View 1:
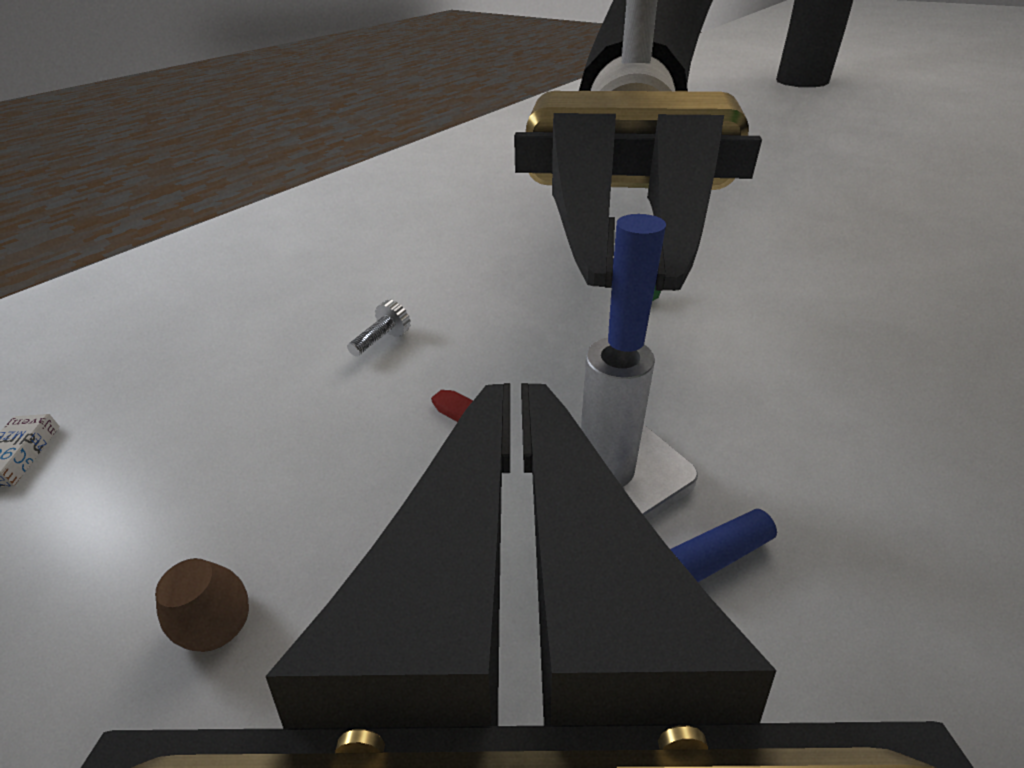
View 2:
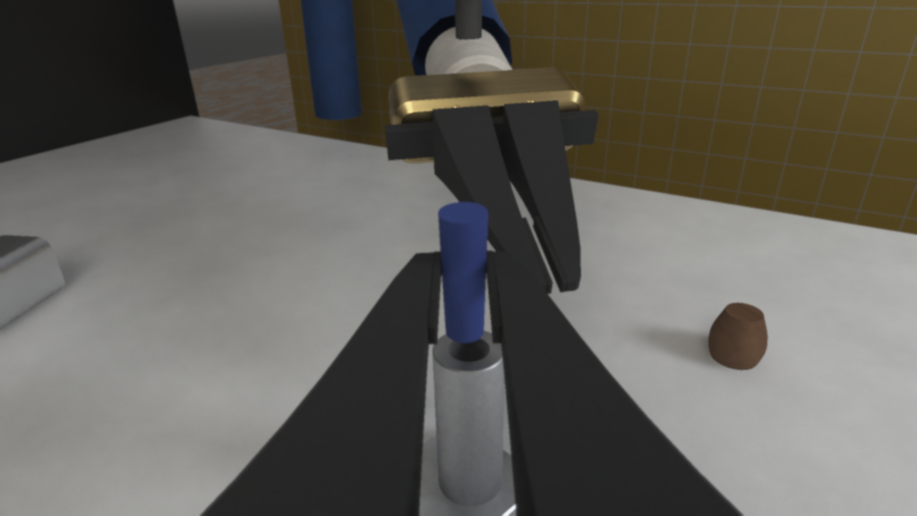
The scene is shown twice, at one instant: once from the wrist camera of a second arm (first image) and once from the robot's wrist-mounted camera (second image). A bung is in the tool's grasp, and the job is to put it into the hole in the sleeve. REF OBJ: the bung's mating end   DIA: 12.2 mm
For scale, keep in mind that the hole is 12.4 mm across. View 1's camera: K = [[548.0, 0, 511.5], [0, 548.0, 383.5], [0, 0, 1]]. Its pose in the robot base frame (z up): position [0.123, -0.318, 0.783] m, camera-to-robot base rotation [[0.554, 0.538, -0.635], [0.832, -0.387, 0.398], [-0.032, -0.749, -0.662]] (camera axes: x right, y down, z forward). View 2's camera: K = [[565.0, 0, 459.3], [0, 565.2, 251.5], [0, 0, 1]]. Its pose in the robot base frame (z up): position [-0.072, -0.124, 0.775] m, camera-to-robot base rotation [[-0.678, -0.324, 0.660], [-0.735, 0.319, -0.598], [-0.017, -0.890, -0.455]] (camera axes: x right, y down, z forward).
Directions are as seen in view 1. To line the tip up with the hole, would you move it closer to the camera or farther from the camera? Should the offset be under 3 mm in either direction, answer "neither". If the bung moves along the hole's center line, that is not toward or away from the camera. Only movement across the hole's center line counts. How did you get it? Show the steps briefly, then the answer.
View 1: tip at [626, 340], hole at [620, 356]
View 2: tip at [464, 330], hole at [468, 348]
Let g be the gap along the axis, d the offset away from view 1's camera, and s the offset to the right in view 1
s ≈ 1.1 mm
In view 1 it looks 4.8 mm out along the axis: 0.79 g + 0.62 d = 4.8
In view 2 it looks 5.1 mm out along the axis: 0.8 g - 0.6 d + 0.04 s = 5.1
Solving: g = 6.2 mm, d = -0.2 mm
Answer: neither

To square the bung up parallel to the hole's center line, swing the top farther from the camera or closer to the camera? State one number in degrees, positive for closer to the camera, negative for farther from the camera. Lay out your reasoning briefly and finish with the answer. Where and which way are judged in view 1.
Tip at [626, 340]
30 mm back along its center line: [637, 250]
If it were straight, that would be at [637, 252]
The difference has a component of 2.1 px farther from the camera
At about 1.75 px/mm, that's 2.1 / 1.75 = 1.2 mm
Its top leans asin(1.2 / 30) = 2° that way, so its tip points closer to the camera
Answer: 2

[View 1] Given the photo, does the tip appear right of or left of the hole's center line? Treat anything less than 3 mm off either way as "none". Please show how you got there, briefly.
Tip at [626, 340], hole at [620, 356]
Gap along the axis ≈ 6.2 mm
Pushed straight in, it lands at [623, 356]
Its miss has a component of 3.6 px right
Scale that way ≈ 3.21 px/mm
Offset = 3.6 / 3.21 = 1.1 mm
Answer: none
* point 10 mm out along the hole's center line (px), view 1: [623, 330]
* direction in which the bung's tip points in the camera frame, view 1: [0.03, 0.77, 0.63]
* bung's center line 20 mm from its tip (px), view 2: [463, 271]
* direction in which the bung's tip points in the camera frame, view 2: [0.02, 0.87, 0.49]
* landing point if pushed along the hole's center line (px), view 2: [465, 348]

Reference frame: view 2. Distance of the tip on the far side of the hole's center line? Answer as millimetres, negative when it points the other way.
0.2

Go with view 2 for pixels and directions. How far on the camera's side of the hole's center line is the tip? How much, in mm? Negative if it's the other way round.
-0.2
